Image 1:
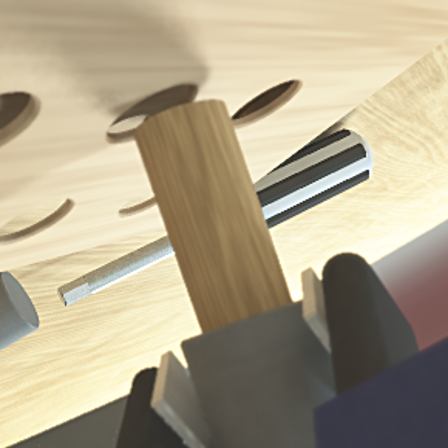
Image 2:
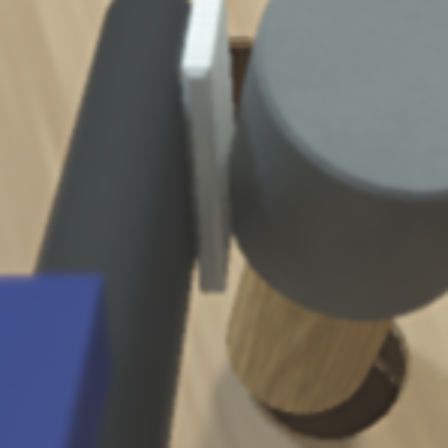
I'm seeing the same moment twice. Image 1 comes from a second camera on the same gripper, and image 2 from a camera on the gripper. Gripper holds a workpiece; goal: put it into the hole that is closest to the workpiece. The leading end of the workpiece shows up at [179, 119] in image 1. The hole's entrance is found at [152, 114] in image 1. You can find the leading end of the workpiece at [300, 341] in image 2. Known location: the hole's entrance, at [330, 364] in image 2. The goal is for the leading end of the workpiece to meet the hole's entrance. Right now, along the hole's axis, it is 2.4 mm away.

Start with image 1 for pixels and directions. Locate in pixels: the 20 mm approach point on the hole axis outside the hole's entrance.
[218, 232]

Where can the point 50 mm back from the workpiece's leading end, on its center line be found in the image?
[289, 439]

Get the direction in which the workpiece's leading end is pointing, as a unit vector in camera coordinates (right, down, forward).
[-0.33, -0.95, -0.01]

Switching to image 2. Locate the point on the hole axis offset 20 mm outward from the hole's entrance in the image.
[323, 279]

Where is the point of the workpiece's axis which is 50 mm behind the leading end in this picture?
[399, 81]

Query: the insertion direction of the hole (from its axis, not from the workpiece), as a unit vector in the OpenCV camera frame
[0.01, 0.54, 0.84]

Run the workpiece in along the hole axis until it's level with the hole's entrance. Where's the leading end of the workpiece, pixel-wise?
[301, 350]

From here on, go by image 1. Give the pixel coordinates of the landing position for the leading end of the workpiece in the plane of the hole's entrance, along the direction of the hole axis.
[171, 105]

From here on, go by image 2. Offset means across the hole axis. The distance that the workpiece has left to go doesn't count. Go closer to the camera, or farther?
Closer.

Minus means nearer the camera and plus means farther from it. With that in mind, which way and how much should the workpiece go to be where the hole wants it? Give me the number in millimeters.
-1.8 mm

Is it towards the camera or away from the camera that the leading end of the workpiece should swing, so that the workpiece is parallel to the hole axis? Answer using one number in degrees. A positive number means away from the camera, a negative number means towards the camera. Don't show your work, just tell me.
-1

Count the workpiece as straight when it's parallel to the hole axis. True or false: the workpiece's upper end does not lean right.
false

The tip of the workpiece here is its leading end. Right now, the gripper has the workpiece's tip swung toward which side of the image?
Left

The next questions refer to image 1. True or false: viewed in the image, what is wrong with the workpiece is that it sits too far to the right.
True

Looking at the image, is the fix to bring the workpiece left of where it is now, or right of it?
The fix is to bring it left.
